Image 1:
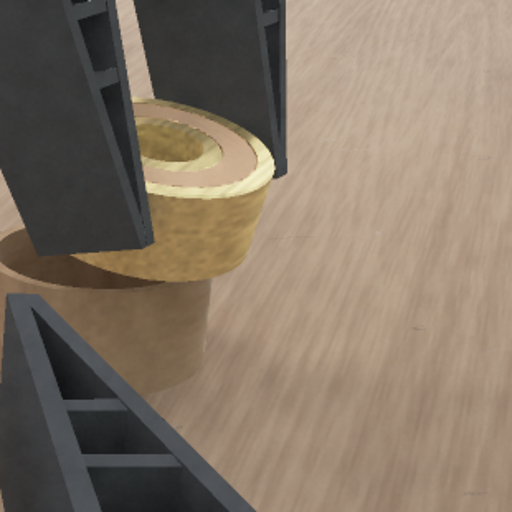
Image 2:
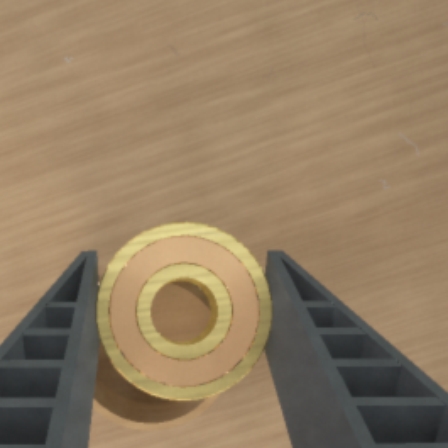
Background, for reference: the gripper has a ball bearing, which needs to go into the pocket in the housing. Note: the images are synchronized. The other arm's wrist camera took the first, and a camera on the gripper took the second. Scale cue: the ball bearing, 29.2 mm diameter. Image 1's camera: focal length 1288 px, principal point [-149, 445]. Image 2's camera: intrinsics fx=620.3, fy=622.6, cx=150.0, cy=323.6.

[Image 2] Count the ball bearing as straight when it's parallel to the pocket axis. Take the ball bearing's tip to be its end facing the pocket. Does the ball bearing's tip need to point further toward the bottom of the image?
No
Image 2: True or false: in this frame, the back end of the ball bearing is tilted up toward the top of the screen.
True
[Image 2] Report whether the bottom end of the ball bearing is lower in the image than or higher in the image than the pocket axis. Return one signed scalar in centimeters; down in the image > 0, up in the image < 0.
-1.04
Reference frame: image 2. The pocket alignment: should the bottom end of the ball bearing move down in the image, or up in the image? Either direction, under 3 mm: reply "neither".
down
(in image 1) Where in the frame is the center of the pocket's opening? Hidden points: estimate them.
[97, 251]
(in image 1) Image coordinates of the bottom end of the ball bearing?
[139, 224]
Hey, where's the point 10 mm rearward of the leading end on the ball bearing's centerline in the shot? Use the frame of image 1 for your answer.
[157, 156]
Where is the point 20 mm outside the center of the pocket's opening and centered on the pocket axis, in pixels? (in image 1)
[106, 113]
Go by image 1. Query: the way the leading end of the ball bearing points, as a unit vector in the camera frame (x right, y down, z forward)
[-0.09, 0.78, 0.62]
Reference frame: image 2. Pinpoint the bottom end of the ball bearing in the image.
[180, 311]
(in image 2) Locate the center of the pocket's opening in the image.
[149, 353]
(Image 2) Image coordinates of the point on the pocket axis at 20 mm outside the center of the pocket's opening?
[145, 387]
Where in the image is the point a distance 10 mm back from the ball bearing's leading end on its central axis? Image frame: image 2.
[183, 311]
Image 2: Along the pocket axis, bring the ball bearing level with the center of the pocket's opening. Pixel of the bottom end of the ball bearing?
[179, 302]
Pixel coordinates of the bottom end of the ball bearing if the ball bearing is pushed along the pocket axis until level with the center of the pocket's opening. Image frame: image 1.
[135, 279]
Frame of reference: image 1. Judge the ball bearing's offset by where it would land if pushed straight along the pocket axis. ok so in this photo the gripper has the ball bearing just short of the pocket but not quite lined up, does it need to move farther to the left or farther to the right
farther to the left
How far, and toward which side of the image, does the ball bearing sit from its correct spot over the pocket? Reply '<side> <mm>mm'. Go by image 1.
right 5.5mm
